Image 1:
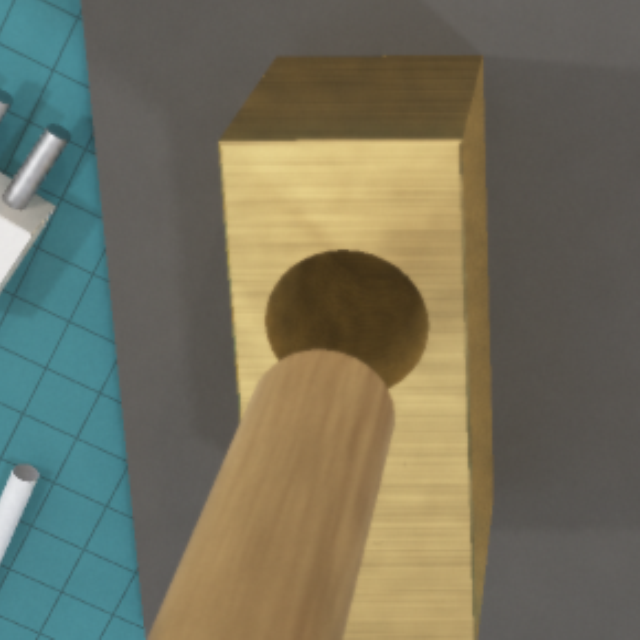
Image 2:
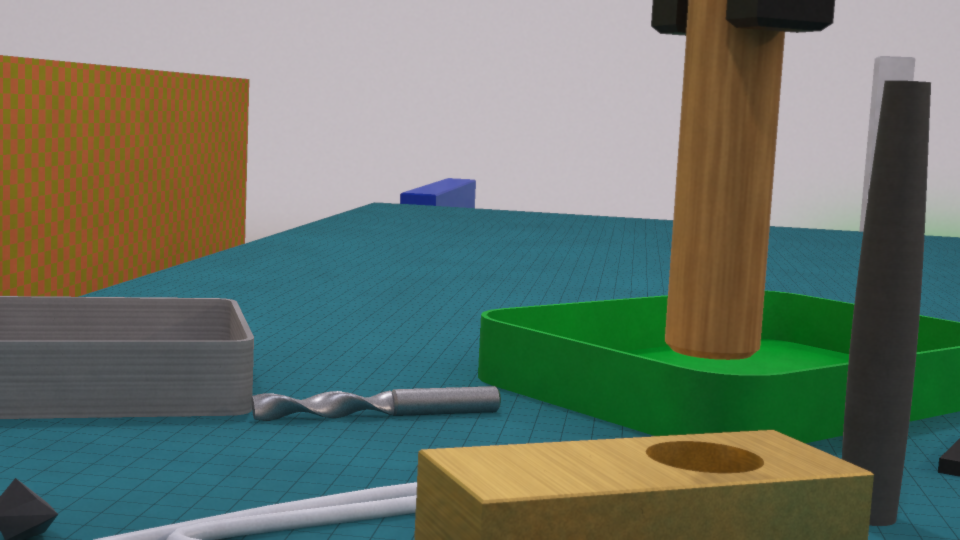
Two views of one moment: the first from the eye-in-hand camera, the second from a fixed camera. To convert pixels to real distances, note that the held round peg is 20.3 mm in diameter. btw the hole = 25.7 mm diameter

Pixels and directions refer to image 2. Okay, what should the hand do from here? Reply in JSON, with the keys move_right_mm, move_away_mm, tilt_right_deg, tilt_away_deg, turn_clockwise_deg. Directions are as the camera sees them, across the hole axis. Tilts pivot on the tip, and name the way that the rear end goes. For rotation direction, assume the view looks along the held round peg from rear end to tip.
{"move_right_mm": 0.2, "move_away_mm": 0.9, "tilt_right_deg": 0, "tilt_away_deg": 0, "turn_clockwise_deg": 0}

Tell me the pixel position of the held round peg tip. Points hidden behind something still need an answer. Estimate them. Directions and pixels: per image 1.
(324, 408)

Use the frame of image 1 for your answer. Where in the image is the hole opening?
(347, 324)

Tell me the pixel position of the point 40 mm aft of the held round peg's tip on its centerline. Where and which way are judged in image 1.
(263, 593)

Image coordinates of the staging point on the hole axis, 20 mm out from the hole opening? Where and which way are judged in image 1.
(324, 391)

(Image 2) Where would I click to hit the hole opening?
(704, 456)

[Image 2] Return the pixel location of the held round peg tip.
(711, 351)

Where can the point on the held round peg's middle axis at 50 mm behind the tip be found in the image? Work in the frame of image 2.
(729, 119)

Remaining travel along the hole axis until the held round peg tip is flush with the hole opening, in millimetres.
23.5 mm

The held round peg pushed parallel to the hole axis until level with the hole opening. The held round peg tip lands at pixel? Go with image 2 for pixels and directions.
(703, 457)

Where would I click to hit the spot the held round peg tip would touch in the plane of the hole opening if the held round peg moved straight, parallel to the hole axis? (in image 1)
(351, 328)

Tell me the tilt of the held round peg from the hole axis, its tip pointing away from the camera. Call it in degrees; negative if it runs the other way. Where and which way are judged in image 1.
0
